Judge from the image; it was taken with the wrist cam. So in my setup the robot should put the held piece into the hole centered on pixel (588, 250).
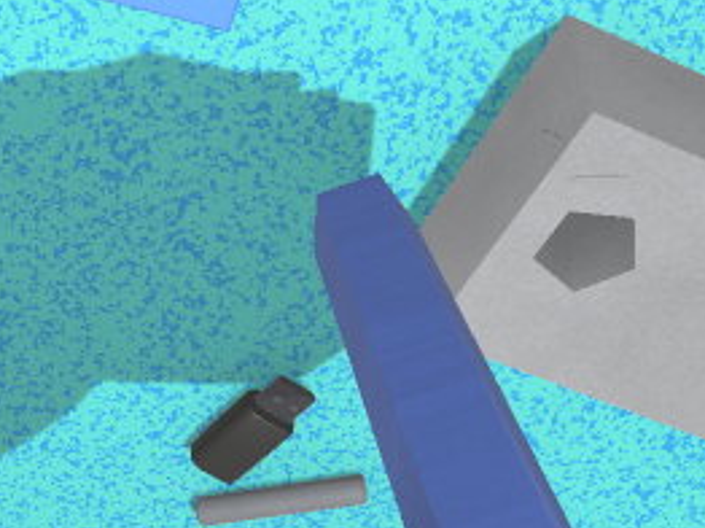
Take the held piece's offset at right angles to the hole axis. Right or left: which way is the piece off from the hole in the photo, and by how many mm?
Left, 29 mm
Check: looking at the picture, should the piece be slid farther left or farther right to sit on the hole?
Farther right
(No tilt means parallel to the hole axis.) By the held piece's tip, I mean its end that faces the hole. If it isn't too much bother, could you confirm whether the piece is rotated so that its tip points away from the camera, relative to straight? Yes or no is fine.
Yes
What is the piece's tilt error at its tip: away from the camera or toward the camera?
The tip is off by 14° away from the camera.
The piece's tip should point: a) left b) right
b
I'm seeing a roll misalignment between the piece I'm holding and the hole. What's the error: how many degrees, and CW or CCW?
24° CCW
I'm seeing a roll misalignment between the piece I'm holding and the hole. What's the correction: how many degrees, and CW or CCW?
24° CW
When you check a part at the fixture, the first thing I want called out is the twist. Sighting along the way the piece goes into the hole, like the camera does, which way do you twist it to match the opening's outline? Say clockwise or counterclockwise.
clockwise
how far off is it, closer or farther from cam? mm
closer, 19 mm
